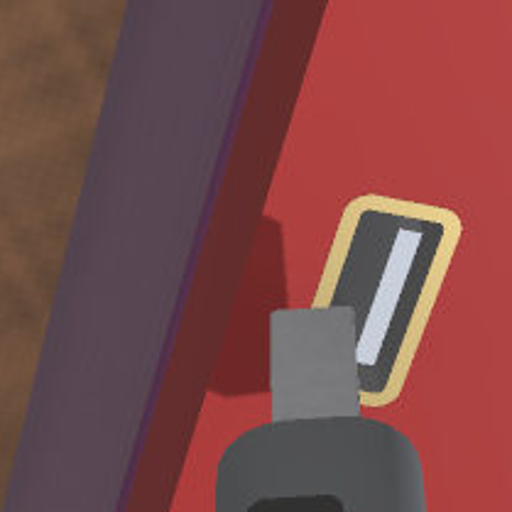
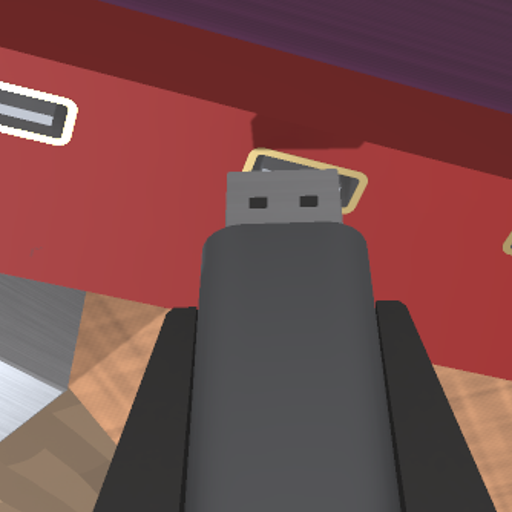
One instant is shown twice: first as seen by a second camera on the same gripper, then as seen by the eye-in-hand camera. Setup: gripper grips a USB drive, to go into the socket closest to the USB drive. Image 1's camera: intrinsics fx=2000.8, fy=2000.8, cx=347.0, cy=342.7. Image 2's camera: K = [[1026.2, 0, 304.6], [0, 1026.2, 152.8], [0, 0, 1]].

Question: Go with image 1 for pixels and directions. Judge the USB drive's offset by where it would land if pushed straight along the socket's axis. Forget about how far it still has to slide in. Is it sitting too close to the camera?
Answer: No
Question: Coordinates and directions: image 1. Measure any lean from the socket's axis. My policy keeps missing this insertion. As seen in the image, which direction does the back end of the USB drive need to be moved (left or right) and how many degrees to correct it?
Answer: Right, 3 degrees
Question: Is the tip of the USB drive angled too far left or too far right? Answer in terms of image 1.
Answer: Too far right
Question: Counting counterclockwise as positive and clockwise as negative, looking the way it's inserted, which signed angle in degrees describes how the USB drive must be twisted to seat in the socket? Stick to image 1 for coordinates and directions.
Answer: -20°
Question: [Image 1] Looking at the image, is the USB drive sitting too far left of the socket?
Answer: Yes
